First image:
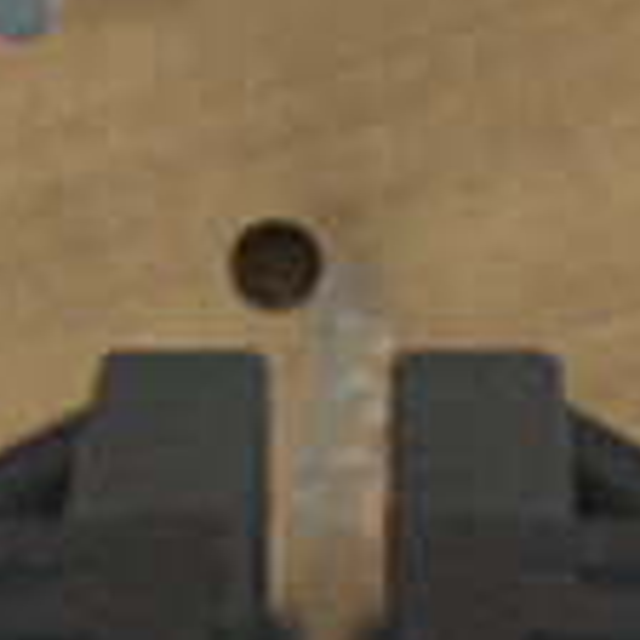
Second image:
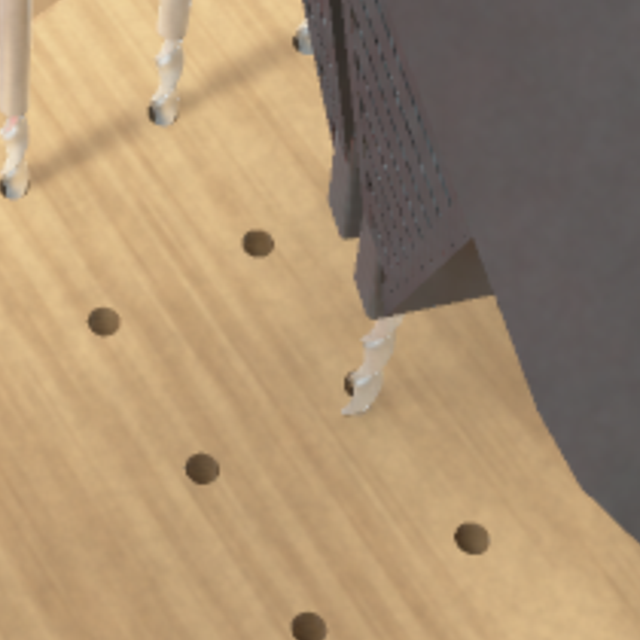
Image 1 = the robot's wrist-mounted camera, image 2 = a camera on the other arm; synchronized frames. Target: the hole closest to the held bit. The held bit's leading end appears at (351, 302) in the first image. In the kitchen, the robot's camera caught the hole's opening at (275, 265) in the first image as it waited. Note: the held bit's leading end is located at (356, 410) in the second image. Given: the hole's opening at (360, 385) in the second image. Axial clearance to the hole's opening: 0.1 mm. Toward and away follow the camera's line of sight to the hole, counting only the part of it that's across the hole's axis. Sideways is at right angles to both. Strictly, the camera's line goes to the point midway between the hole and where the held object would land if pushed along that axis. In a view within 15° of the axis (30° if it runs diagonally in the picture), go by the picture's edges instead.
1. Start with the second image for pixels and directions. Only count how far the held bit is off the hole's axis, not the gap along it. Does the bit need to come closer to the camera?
No.

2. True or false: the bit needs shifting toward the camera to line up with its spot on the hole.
False
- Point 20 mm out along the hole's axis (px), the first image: (254, 433)
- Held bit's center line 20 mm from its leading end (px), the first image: (340, 475)
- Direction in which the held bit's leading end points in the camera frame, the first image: [0.00, -0.10, 0.99]
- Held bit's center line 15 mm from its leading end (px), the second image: (377, 343)
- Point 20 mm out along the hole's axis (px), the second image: (389, 292)
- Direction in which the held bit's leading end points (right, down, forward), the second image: [0.05, 0.53, 0.85]
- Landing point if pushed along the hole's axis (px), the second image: (356, 410)
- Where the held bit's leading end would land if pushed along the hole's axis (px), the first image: (351, 301)
